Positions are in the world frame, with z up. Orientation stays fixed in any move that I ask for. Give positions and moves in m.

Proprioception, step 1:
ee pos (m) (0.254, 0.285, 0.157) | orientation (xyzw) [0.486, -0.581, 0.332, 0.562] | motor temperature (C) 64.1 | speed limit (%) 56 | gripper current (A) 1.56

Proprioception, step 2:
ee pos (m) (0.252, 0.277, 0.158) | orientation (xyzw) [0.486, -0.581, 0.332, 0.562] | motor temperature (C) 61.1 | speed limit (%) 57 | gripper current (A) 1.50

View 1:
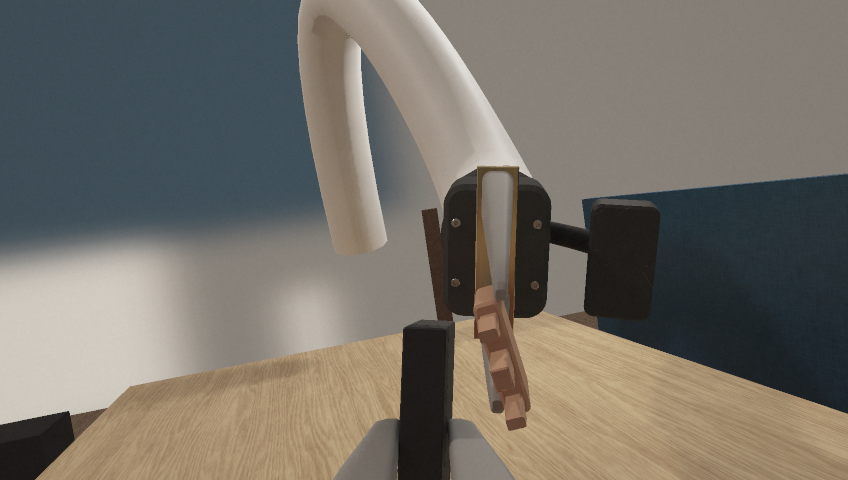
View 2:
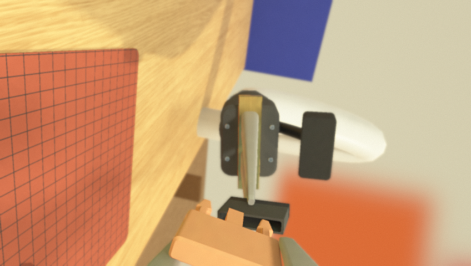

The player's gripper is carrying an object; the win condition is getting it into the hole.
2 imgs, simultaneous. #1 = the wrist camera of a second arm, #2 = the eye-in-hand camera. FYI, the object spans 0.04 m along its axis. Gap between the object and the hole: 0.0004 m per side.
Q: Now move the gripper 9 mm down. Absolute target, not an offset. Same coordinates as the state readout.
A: (0.252, 0.277, 0.149)
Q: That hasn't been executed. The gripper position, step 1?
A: (0.254, 0.285, 0.157)
